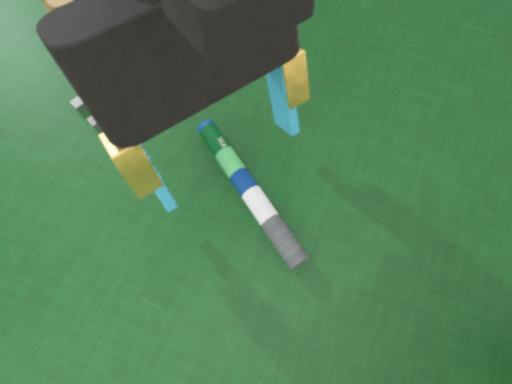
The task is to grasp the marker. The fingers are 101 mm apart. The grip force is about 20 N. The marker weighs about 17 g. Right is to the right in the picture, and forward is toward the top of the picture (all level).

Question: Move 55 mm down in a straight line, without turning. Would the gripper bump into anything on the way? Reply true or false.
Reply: true
